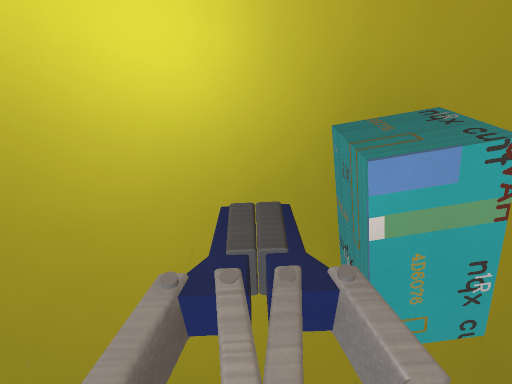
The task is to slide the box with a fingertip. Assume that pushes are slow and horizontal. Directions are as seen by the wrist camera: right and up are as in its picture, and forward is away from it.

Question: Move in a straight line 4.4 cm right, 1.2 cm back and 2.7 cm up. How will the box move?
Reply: It slides, and turns clockwise by about 40° (seen from above).

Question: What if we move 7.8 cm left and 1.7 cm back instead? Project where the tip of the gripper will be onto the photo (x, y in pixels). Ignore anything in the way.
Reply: (1, 230)
